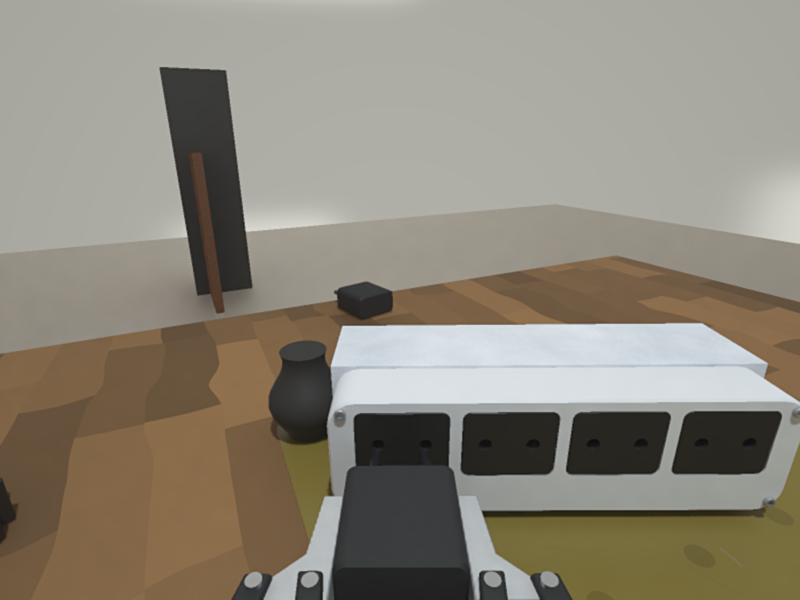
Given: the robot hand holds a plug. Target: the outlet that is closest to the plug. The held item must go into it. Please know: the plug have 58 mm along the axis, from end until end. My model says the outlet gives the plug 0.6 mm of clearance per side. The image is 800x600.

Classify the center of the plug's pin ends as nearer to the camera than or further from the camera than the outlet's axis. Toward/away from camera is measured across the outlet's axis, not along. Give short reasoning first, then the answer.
Tip at (400, 454), outlet at (401, 445)
Gap along the axis ≈ 2.3 mm
Pushed straight in, it lands at (400, 450)
Its miss has a component of 5.4 px further from the camera
Scale that way ≈ 2.07 px/mm
Offset = 5.4 / 2.07 = 2.6 mm
Answer: Further

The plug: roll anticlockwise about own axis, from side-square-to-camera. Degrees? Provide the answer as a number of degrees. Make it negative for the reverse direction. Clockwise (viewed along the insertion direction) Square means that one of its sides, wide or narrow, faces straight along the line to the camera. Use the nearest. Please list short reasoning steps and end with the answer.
Across its tip, its midline runs from (371, 454) to (429, 454)
Square to the camera, that would run from (371, 454) to (429, 454)
So it's rolled about 0°
Answer: 0
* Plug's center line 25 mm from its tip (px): (400, 502)
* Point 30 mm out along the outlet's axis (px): (402, 501)
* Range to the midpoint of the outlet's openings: 19.1 cm
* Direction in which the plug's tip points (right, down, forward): [0.01, -0.35, 0.94]
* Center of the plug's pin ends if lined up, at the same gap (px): (402, 449)
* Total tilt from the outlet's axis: 1°
